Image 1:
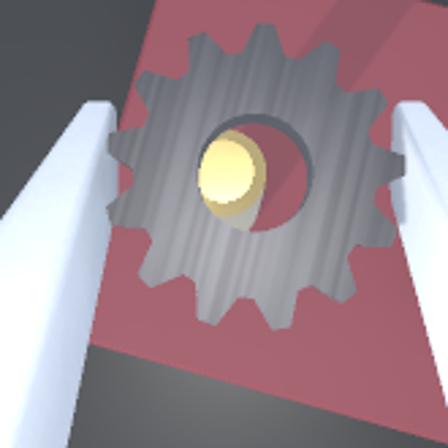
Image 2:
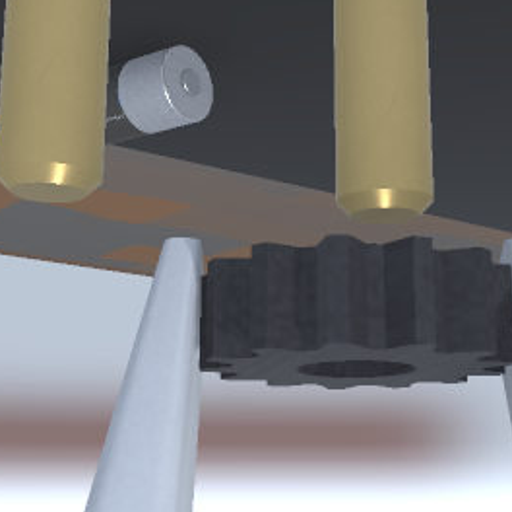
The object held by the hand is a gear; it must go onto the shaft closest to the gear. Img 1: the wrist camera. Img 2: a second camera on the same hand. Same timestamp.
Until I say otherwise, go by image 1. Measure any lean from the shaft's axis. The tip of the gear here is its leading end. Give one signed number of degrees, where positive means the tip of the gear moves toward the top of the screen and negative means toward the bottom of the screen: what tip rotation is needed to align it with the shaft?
-3
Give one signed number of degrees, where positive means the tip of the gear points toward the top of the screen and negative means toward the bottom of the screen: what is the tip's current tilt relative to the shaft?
3
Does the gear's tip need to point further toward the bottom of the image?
Yes
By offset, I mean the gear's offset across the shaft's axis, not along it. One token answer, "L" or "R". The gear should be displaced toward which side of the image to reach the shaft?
L
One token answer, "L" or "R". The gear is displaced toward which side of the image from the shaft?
R
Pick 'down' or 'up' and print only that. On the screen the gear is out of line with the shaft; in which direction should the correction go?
up
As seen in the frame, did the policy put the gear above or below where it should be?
Below
